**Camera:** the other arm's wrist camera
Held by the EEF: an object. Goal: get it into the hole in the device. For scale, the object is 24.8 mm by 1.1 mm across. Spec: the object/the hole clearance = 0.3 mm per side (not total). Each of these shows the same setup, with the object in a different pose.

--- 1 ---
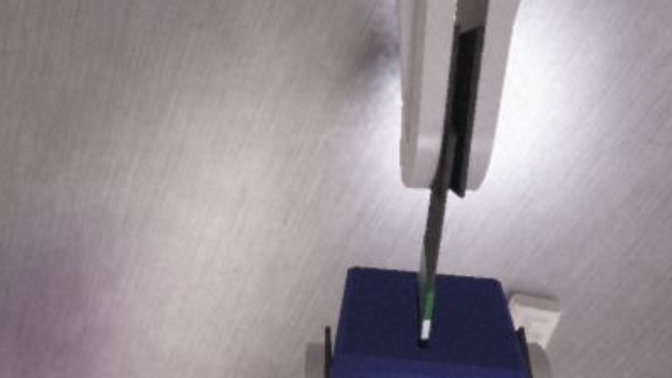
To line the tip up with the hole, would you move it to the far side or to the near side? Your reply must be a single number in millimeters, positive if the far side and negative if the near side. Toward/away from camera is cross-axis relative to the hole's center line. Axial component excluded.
0.1
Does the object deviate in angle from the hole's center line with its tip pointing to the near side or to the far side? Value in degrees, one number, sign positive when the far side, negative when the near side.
0
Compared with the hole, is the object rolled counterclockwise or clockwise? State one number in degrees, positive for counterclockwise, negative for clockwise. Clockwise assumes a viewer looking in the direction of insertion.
0
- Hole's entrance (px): [421, 312]
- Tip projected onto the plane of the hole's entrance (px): [421, 313]

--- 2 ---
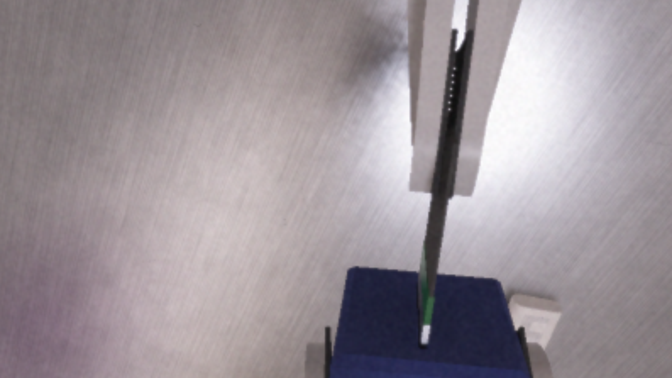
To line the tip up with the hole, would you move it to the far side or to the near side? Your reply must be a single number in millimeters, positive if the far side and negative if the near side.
0.2
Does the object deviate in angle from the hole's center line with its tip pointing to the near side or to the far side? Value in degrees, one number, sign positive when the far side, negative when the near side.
0
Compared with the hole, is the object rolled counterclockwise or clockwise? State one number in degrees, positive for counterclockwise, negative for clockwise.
0
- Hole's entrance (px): [421, 312]
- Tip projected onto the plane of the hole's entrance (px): [421, 313]

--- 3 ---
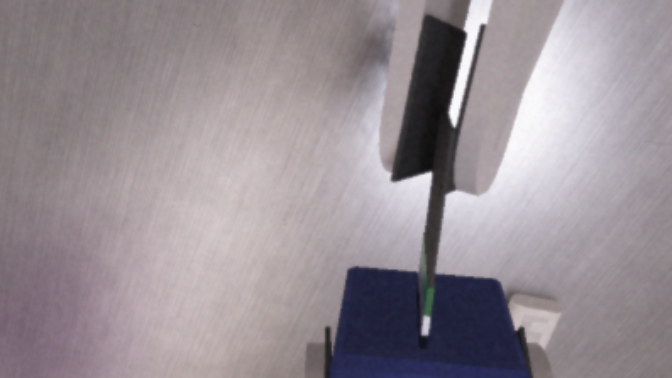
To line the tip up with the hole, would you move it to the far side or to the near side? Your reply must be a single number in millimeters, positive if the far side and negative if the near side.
0.2
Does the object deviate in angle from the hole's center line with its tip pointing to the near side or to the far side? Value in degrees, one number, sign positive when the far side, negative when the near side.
0
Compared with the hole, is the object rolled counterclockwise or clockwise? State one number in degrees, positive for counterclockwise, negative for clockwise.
0
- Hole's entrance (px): [421, 312]
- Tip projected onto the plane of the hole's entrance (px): [420, 313]

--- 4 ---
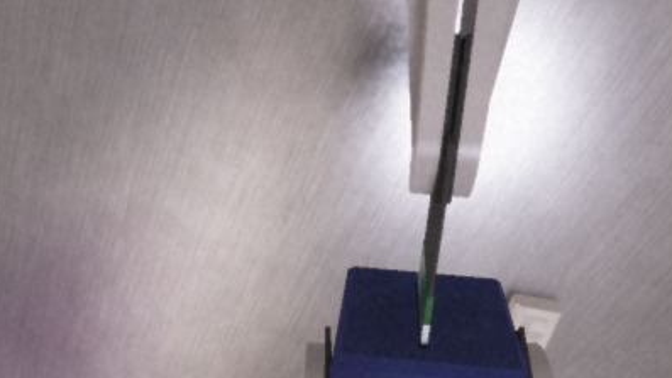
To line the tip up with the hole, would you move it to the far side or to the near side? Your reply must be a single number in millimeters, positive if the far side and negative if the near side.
0.0
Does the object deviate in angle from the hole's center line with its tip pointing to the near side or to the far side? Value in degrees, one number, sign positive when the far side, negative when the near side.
0
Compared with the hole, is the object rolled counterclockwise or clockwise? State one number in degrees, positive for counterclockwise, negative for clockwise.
0
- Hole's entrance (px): [421, 312]
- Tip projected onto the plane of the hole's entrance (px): [421, 312]

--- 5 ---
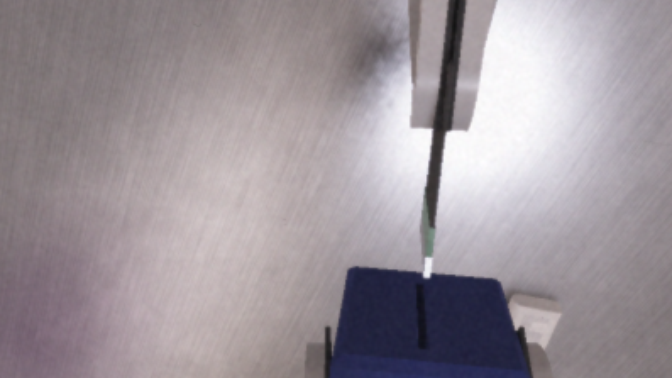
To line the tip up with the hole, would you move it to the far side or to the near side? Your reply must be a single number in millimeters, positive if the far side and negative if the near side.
-7.2
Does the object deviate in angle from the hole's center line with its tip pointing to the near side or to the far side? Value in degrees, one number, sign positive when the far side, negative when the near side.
-1
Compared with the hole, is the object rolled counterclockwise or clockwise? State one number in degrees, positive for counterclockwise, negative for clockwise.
0
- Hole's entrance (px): [421, 312]
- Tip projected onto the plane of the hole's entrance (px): [418, 295]

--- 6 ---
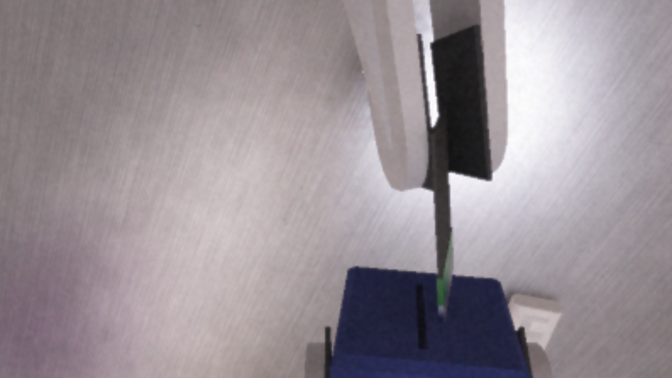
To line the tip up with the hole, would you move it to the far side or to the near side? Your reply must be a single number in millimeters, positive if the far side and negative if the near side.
-8.2
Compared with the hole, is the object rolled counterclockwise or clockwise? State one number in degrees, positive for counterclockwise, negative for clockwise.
-9
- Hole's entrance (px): [421, 312]
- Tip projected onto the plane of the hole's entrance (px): [446, 297]

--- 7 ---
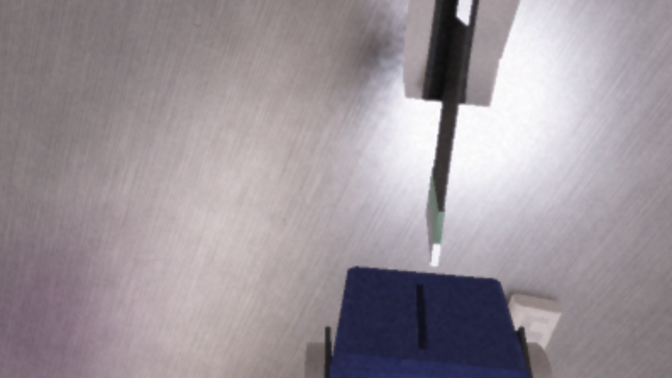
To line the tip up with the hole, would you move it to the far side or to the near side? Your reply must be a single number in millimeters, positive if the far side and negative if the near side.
0.1
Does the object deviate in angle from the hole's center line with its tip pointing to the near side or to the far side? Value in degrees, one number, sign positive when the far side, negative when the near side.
0
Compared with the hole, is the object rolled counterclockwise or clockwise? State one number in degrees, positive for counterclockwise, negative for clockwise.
0
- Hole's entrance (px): [421, 312]
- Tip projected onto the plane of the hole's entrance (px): [420, 312]
